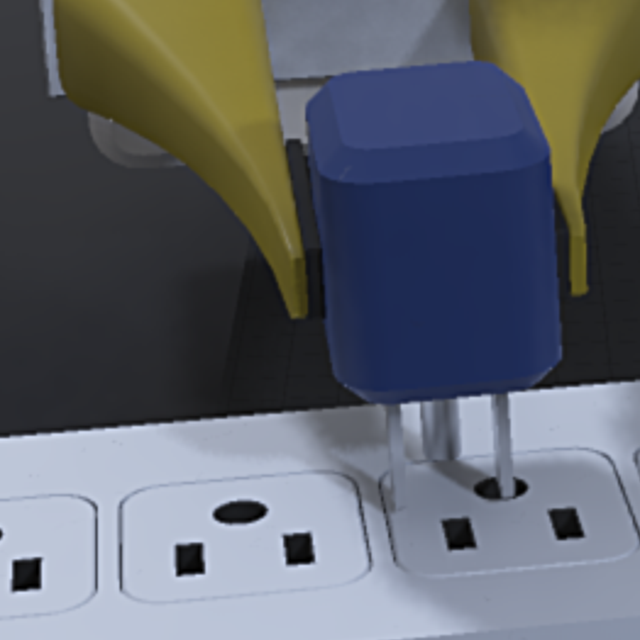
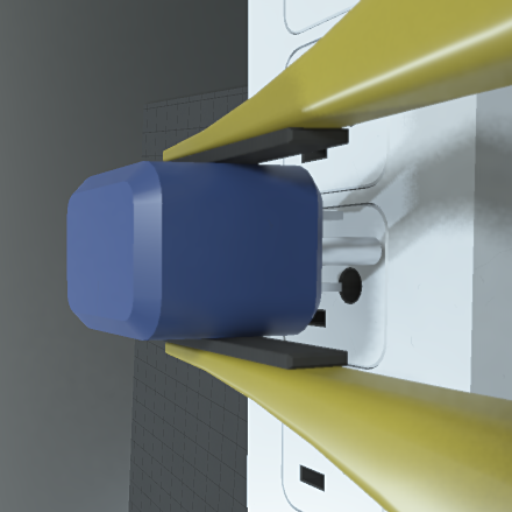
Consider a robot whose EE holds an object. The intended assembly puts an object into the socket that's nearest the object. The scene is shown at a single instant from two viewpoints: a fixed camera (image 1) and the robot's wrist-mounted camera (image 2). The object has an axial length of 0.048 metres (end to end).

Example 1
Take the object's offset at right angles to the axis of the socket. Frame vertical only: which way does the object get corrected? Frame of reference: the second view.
Toward the bottom
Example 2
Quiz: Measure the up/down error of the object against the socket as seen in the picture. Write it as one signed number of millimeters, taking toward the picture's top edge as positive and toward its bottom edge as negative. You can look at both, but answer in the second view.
+6.0 mm
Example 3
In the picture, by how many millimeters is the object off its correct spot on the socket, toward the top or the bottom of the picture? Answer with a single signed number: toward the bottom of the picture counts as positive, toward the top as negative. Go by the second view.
-6.0 mm
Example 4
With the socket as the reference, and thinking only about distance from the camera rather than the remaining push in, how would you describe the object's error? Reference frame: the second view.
Closer to the camera than the target
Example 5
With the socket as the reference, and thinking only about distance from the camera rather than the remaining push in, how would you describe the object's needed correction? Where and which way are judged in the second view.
Further from the camera
